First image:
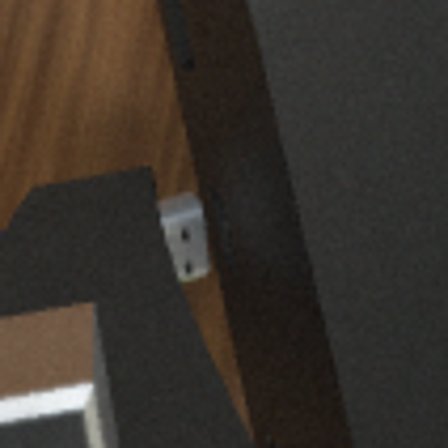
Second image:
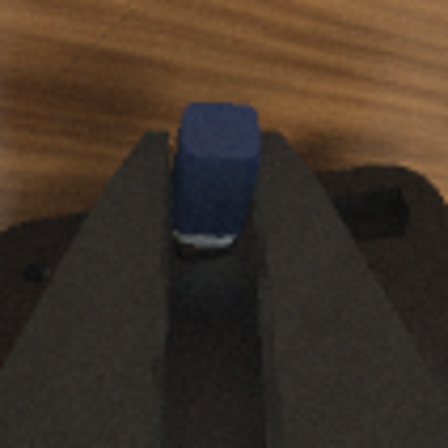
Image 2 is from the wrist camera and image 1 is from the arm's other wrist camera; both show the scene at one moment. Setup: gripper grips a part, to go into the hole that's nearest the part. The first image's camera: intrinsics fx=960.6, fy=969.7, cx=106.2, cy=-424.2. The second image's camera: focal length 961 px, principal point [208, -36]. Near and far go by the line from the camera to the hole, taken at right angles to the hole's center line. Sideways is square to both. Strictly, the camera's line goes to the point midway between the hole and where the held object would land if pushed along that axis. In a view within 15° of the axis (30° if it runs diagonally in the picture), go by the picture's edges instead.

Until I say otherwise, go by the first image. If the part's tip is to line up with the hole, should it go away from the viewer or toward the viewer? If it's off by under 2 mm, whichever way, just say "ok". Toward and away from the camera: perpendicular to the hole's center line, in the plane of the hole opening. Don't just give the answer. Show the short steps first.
The first image: tip at [199, 232], hole at [223, 227]
The second image: tip at [204, 229], hole at [204, 243]
Let g be the gap along the axis, d the offset away from the first image's camera, and s the offset downward in the first image
s ≈ -0.4 mm
In the first image it looks 3.5 mm out along the axis: 0.98 g + 0.22 d = 3.5
In the second image it looks 2.4 mm out along the axis: 0.52 g + 0.7 d - 0.49 s = 2.4
Solving: g = 3.4 mm, d = 0.6 mm
So: ok

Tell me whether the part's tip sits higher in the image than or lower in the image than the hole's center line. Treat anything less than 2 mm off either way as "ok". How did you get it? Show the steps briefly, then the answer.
Tip at [199, 232], hole at [223, 227]
Gap along the axis ≈ 3.5 mm
Pushed straight in, it lands at [221, 224]
Its miss has a component of 3.1 px toward the top of the picture
Scale that way ≈ 8.14 px/mm
Offset = 3.1 / 8.14 = 0.4 mm
So: ok

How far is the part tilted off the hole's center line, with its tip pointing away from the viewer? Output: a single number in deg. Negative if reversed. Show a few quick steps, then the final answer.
If it were straight, the part would be seen about 79° from end-on
It's seen about 74° from end-on
Its rear end leans 79 - 74 = 5° toward the viewer, so its tip points away from the viewer
So: +5

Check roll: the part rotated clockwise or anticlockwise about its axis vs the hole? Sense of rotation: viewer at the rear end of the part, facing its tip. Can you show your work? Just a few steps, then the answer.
Across its tip, its midline runs from [196, 194] to [203, 270]
Matched to the hole, that would run from [193, 191] to [205, 274]
So it's rolled about 11° clockwise
So: clockwise

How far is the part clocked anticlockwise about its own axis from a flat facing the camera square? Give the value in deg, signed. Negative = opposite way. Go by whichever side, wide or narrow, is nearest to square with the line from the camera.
-34

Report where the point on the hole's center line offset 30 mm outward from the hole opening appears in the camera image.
[27, 301]

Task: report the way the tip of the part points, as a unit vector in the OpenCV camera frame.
[0.95, -0.08, 0.30]

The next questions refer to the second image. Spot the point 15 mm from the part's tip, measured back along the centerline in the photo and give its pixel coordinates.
[212, 182]

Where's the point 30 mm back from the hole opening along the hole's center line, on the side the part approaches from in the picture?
[203, 139]

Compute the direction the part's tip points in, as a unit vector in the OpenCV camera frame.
[-0.09, 0.71, 0.70]

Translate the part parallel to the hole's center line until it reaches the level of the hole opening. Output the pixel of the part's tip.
[204, 240]

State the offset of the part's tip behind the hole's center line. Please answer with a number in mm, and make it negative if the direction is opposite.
+0.8

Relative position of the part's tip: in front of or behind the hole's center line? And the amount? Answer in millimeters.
behind, 0.8 mm

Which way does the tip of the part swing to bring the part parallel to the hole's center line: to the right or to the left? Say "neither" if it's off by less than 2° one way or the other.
right
